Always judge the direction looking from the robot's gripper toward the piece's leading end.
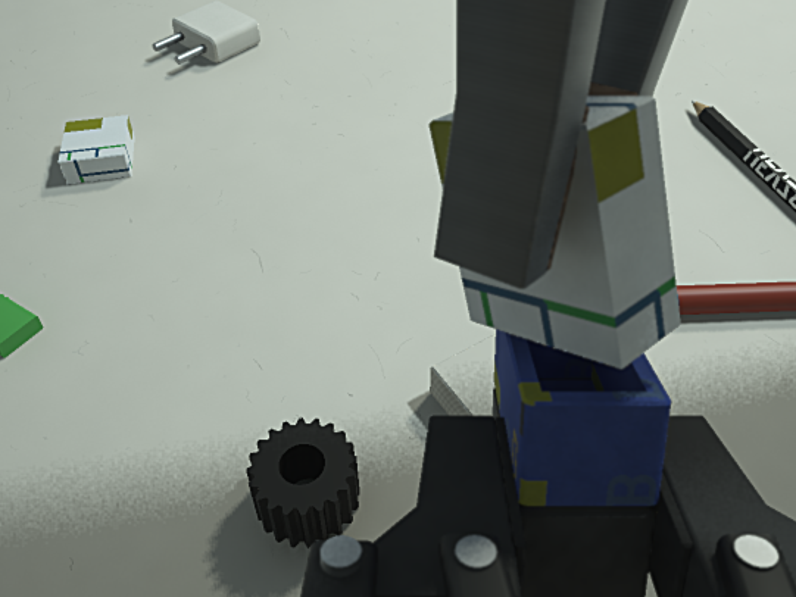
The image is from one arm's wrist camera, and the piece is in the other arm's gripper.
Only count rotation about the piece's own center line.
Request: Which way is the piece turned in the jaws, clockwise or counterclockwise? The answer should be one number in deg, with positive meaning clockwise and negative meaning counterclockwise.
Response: 22
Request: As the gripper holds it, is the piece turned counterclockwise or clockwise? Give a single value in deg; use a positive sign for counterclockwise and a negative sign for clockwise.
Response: -22
